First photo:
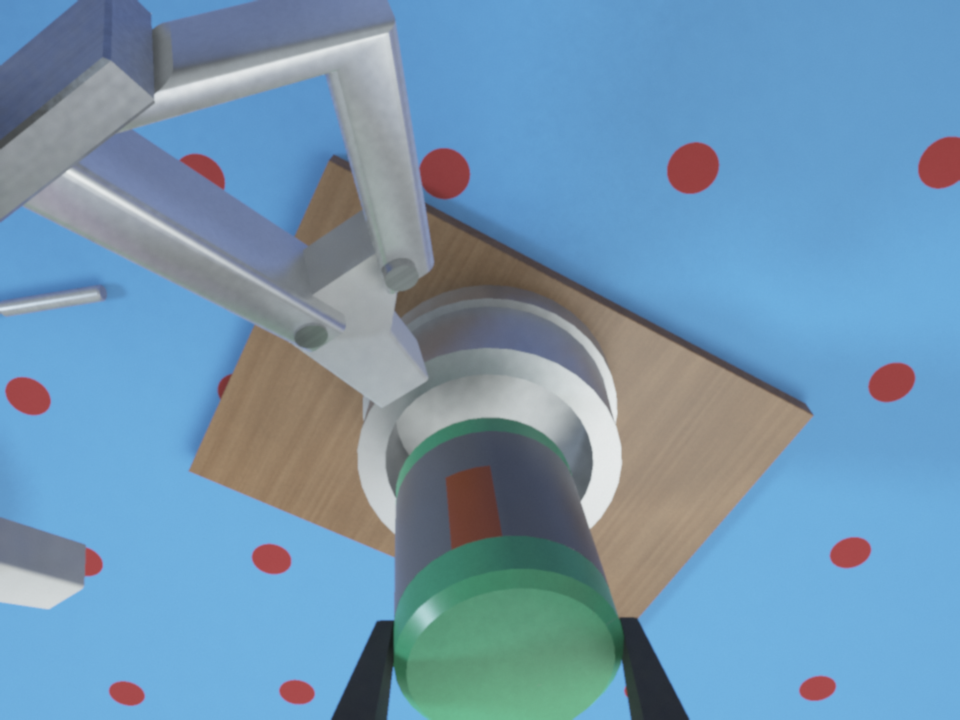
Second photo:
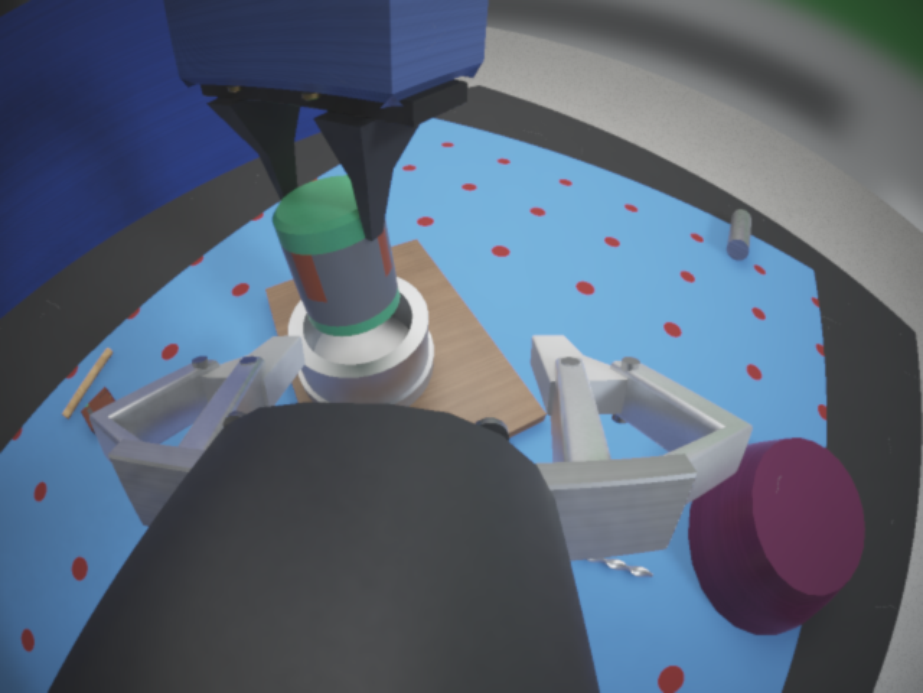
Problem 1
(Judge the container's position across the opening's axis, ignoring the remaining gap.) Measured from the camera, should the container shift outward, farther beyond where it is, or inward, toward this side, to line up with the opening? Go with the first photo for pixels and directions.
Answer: Outward
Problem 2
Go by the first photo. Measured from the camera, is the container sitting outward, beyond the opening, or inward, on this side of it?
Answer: Inward
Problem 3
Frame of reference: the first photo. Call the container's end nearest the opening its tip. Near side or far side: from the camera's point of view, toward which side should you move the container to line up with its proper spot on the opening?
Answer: Far side
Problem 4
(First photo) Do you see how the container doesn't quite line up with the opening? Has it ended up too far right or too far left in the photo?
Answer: It's ended up too far left.
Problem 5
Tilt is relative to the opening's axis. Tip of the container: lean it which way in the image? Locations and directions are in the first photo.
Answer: Right
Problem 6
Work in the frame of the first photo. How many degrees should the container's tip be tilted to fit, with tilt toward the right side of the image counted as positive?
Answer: 6°
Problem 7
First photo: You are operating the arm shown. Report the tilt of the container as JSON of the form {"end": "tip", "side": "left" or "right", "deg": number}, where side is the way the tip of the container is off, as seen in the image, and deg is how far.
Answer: {"end": "tip", "side": "left", "deg": 6}
